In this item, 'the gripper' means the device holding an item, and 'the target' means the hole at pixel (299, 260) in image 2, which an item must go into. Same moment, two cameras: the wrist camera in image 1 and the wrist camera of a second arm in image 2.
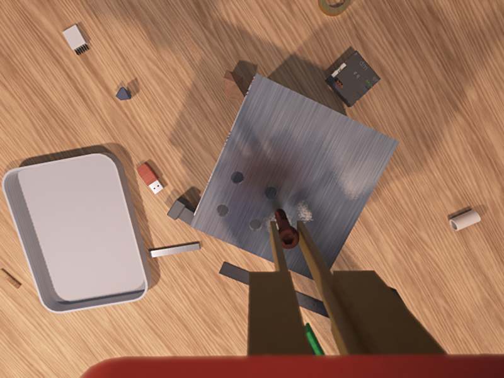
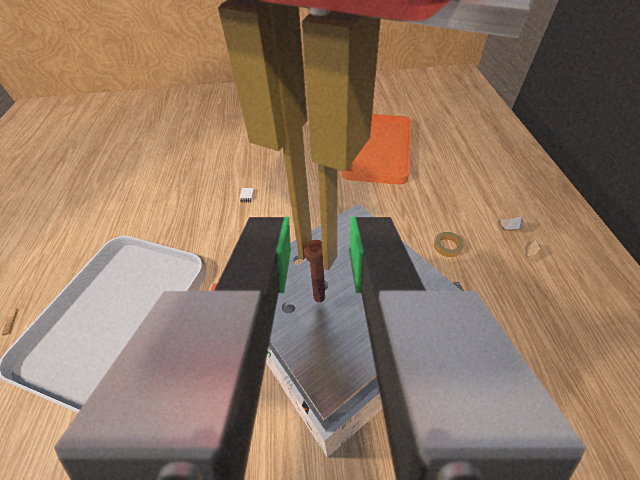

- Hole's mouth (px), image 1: (237, 177)
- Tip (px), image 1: (279, 213)
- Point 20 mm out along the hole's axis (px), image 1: (235, 182)
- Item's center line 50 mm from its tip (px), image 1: (287, 237)
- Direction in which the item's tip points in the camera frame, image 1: [0.01, -0.19, 0.98]
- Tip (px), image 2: (319, 297)
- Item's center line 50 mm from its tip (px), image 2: (315, 251)
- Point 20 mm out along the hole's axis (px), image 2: (296, 243)
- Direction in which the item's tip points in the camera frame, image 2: [0.04, 0.63, 0.78]
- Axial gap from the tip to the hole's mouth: 9.0 mm
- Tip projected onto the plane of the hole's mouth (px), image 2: (319, 304)
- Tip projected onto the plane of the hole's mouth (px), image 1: (278, 210)
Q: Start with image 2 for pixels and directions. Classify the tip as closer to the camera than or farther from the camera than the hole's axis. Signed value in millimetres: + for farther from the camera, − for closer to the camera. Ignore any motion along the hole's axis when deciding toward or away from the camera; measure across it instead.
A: -38.5
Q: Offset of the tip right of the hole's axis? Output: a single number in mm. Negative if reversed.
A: 10.8
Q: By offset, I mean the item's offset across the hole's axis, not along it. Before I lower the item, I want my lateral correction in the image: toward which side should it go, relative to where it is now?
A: The left.
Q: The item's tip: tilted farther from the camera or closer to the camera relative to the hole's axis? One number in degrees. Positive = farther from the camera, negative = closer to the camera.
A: 0
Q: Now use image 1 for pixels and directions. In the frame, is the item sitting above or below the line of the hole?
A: Below
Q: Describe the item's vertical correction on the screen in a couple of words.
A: Move it up
